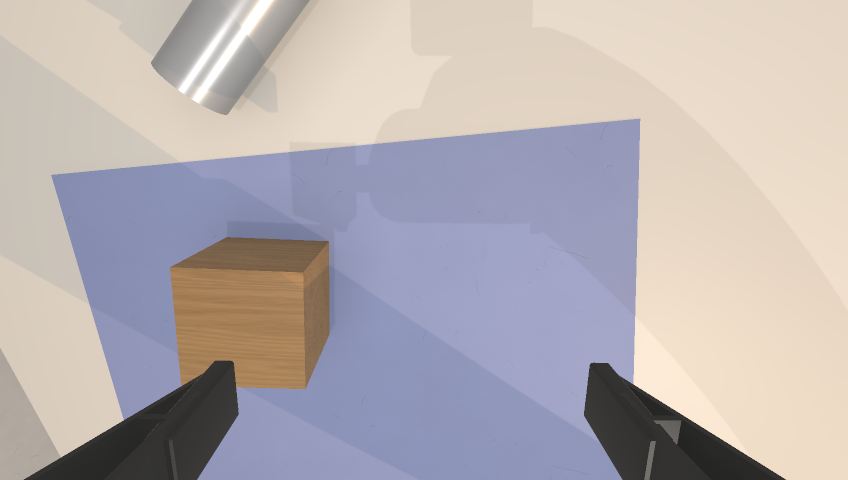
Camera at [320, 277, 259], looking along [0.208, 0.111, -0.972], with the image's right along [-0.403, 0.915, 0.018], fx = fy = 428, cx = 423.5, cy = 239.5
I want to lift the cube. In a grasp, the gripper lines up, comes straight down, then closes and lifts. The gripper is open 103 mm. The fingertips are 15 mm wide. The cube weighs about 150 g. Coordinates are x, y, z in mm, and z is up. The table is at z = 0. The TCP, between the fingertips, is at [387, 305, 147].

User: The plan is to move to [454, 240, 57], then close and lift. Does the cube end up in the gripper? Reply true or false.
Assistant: true

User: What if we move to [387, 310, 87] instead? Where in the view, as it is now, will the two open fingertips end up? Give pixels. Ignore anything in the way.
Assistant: [304, 312] and [542, 314]

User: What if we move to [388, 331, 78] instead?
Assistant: [351, 324] and [575, 326]
